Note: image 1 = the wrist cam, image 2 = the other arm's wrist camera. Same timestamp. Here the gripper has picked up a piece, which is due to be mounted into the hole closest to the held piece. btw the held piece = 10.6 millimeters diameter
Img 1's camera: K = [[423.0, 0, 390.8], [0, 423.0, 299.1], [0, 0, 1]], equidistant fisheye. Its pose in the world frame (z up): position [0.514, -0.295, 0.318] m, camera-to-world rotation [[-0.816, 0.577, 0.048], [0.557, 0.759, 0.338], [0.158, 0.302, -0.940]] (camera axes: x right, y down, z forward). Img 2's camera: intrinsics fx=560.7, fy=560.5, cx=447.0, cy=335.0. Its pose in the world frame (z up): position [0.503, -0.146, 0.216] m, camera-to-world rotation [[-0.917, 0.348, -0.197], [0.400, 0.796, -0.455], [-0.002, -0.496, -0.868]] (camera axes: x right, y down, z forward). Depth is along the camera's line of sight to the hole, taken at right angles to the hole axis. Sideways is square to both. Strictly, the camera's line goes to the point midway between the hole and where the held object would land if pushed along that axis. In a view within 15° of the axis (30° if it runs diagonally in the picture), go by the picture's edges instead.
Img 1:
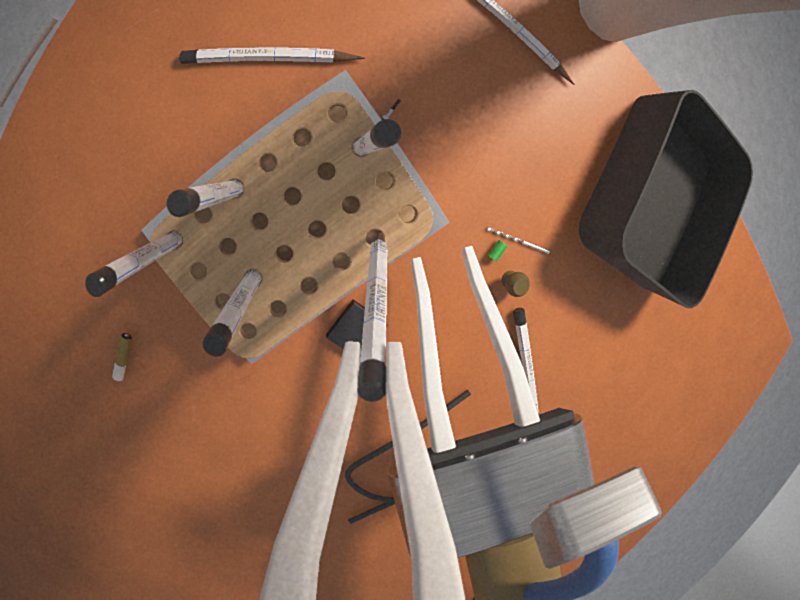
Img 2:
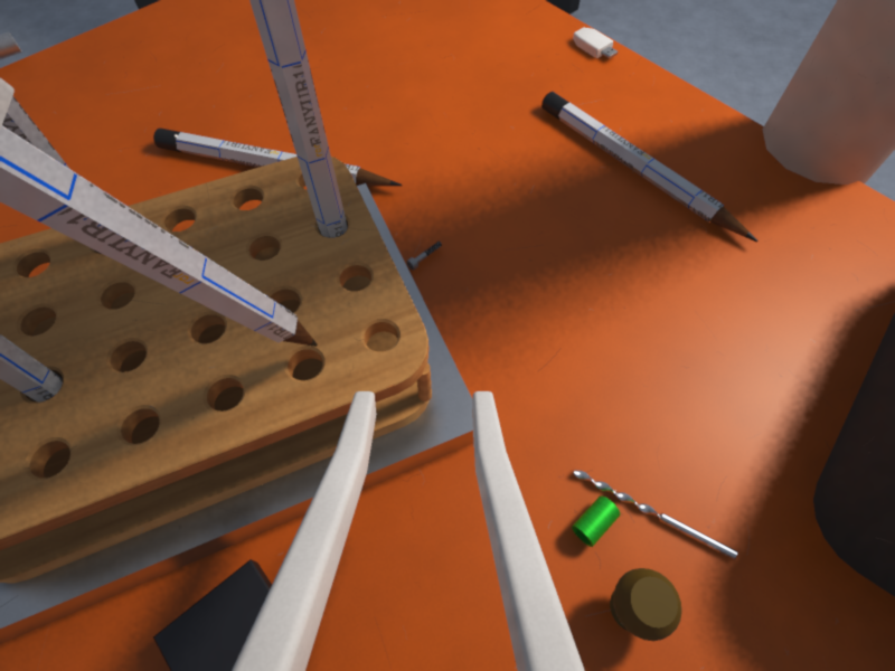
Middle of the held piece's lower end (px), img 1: (380, 230)
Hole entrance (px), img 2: (304, 363)
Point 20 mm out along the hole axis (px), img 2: (289, 332)

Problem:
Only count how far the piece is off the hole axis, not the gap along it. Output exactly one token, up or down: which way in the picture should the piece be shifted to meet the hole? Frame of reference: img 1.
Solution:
down

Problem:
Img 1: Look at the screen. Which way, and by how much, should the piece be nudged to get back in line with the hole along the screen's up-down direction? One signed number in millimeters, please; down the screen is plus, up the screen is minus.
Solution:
+5.4 mm
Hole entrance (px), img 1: (374, 238)
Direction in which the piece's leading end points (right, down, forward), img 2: [0.20, 0.26, 0.94]
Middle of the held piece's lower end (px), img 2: (315, 344)

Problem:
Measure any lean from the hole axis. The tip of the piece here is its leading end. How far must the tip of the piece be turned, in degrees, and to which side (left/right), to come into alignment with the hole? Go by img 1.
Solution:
9 degrees, left

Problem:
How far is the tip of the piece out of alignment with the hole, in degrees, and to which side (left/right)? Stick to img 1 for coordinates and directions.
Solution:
9 degrees, right
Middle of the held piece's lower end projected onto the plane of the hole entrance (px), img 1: (379, 229)
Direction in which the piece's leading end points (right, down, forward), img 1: [0.00, -0.56, 0.83]
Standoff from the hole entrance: 3.8 mm
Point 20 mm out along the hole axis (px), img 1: (378, 243)
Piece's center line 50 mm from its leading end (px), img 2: (227, 293)

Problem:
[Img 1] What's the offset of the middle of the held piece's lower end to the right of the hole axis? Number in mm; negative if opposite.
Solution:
+2.9

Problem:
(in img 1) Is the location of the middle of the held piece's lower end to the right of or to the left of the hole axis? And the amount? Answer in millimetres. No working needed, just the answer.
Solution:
Right, 2.9 mm
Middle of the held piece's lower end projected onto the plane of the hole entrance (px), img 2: (318, 350)

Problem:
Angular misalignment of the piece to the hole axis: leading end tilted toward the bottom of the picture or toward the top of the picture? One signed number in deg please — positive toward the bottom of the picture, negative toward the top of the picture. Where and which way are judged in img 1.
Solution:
-16

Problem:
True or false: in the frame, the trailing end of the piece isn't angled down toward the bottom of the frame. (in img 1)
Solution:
False
